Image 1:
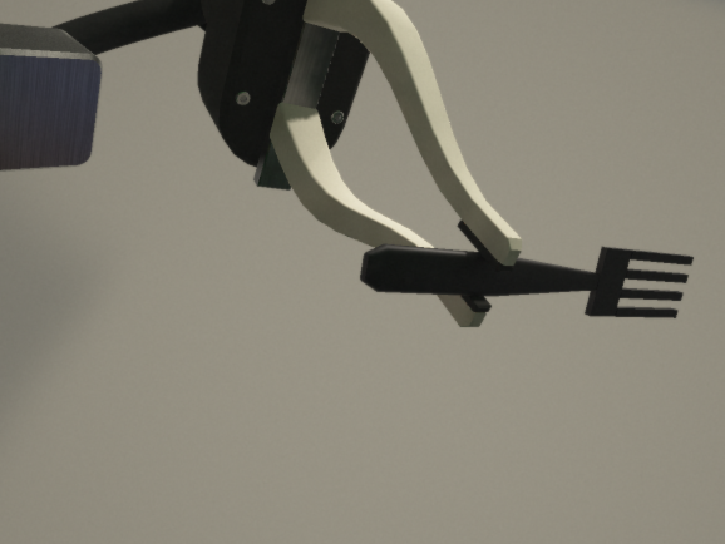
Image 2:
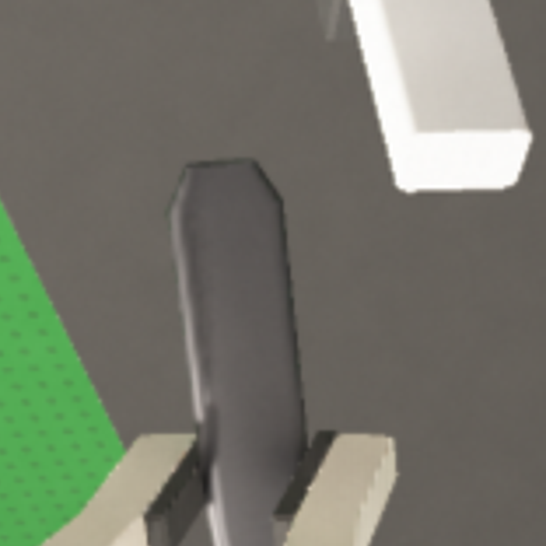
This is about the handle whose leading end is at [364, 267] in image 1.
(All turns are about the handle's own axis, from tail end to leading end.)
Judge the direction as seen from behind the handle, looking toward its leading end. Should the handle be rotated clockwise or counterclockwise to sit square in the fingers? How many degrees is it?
Counterclockwise, 22 deg

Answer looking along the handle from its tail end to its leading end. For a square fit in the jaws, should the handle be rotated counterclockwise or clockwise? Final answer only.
Counterclockwise

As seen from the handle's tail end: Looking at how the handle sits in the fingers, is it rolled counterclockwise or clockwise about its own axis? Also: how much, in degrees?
Clockwise, 22 deg
